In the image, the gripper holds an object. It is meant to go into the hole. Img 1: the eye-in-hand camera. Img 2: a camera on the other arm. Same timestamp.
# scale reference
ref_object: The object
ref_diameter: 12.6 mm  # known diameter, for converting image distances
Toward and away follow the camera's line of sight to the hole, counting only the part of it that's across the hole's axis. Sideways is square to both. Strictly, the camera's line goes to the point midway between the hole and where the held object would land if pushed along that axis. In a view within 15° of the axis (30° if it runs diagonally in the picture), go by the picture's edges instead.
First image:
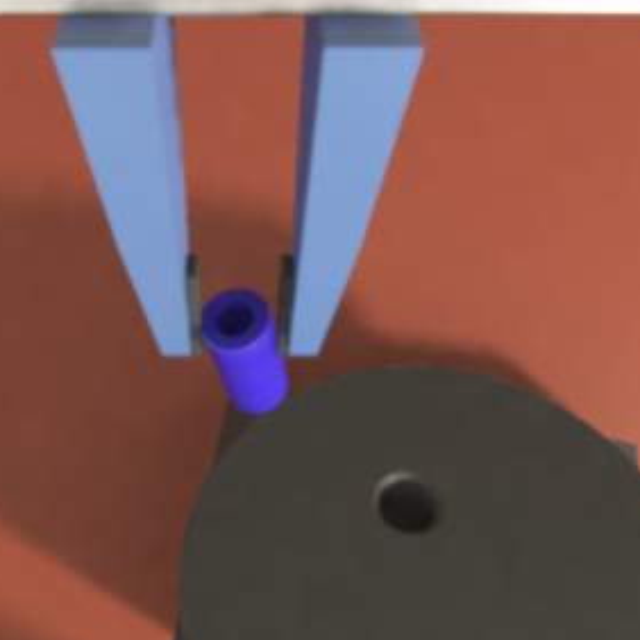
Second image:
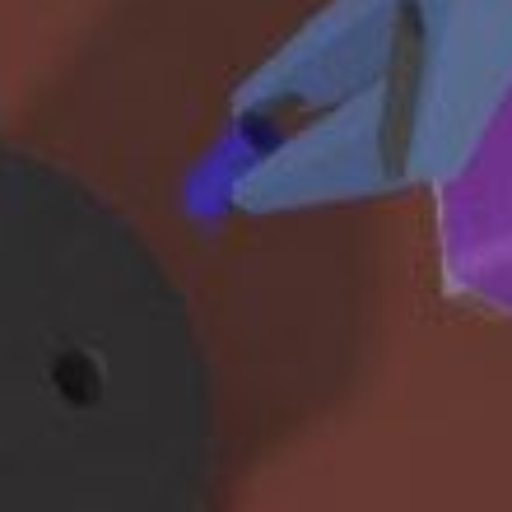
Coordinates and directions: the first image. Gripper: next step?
Tilt the object's tail end 6° right and 13° away from the camera, pivoting on its leading end. Shift the object 39.0 mm right. Then guide it straight in.
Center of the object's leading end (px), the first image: [257, 384]
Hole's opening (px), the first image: [408, 503]
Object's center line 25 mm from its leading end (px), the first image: [235, 323]
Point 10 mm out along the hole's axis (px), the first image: [418, 484]
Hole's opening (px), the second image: [80, 375]
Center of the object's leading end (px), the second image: [203, 199]
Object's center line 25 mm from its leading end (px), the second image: [257, 138]
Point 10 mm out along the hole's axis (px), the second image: [104, 364]
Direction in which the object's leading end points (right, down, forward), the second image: [-0.47, 0.43, 0.77]
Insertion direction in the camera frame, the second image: [-0.64, 0.24, 0.73]
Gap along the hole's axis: 34.0 mm
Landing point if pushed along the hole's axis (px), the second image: [118, 247]
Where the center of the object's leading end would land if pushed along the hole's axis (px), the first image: [255, 465]

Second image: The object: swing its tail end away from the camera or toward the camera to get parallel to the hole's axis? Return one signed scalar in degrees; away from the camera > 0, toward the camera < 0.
3

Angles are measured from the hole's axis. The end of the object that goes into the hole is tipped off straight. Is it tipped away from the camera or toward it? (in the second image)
away
